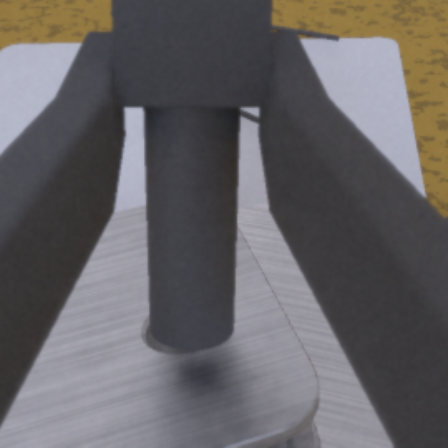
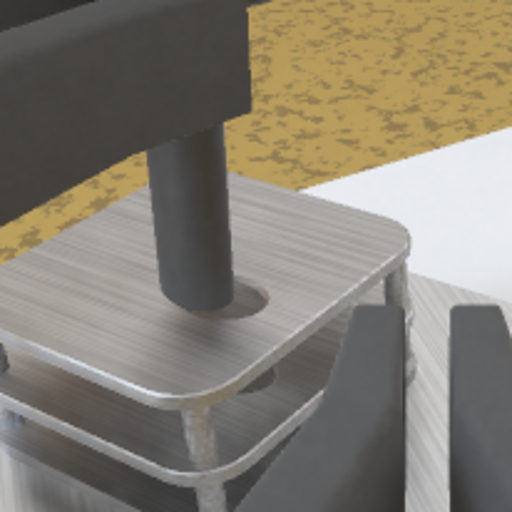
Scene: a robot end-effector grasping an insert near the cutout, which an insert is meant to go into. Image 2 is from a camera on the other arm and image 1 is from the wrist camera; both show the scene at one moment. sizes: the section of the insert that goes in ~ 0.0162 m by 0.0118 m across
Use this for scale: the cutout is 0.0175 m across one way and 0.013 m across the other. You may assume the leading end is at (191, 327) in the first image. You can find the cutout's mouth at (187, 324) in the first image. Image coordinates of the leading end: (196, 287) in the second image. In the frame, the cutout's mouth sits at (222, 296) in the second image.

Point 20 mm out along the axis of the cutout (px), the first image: (177, 246)
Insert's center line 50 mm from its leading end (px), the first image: (191, 98)
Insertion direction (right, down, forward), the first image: [0.09, 0.89, 0.45]
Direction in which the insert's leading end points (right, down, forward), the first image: [0.00, 0.90, 0.43]
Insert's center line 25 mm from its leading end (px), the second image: (186, 164)
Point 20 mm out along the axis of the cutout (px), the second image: (207, 200)
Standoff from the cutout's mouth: 0.48 cm
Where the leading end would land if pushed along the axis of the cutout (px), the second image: (200, 310)
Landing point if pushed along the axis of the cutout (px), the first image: (194, 344)
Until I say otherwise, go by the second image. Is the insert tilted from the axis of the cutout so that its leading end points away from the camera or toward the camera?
Away
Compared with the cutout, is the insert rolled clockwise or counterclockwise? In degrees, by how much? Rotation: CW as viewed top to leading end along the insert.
Clockwise, 16°
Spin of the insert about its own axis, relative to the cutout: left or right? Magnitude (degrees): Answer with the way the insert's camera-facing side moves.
Left, 16°
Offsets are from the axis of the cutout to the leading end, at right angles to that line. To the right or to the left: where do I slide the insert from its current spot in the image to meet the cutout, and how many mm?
To the right, 4.2 mm
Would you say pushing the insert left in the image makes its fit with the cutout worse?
Yes
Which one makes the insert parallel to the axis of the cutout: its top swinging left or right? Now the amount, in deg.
Left, 4°
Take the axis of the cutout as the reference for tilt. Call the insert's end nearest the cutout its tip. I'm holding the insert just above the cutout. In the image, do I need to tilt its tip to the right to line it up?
Yes
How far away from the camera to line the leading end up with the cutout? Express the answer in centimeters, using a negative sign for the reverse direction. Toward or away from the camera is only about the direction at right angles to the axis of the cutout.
0.37
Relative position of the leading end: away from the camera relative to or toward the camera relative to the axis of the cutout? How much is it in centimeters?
Toward, 0.37 cm
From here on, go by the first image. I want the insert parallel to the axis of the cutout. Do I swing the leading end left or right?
Right
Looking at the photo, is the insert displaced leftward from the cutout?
No
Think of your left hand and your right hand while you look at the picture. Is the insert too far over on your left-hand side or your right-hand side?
It's too far over on the right-hand side.
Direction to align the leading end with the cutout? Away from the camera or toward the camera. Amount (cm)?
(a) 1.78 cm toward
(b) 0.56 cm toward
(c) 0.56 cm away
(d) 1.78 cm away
c
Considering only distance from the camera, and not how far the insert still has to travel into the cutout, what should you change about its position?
Move it farther from the camera
